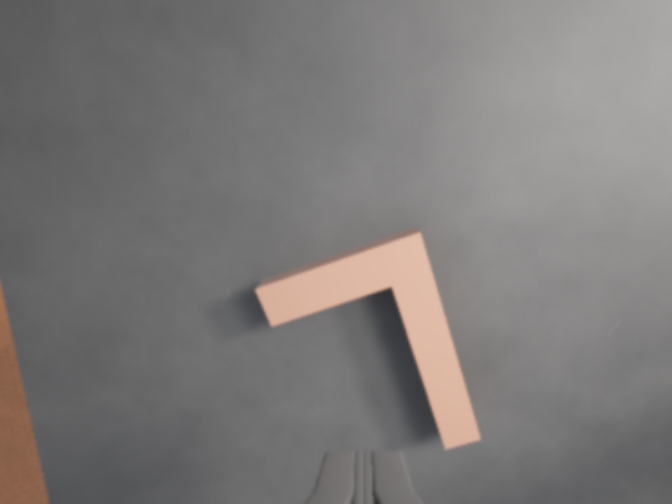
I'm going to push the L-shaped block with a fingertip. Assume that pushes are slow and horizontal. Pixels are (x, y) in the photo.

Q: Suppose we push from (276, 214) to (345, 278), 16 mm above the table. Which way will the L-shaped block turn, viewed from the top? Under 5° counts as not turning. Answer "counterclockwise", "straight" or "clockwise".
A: straight
